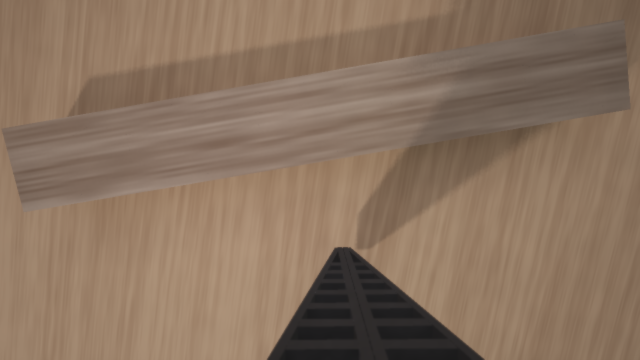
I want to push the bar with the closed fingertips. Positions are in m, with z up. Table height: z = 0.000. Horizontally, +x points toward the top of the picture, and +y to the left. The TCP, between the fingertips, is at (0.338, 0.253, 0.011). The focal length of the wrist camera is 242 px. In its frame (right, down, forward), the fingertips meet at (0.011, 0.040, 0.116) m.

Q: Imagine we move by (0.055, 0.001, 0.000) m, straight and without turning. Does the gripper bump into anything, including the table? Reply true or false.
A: true

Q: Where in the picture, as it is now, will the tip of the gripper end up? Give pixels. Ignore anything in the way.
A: (341, 148)

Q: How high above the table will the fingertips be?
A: 0.011 m
